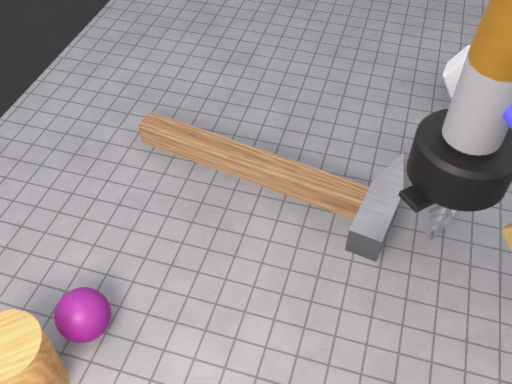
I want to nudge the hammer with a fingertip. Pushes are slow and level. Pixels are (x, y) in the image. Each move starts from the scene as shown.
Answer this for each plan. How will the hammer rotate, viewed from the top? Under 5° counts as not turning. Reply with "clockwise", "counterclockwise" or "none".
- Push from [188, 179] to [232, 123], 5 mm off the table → clockwise
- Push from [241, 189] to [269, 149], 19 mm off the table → clockwise
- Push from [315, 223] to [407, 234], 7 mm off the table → counterclockwise
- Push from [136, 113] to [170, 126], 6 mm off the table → none
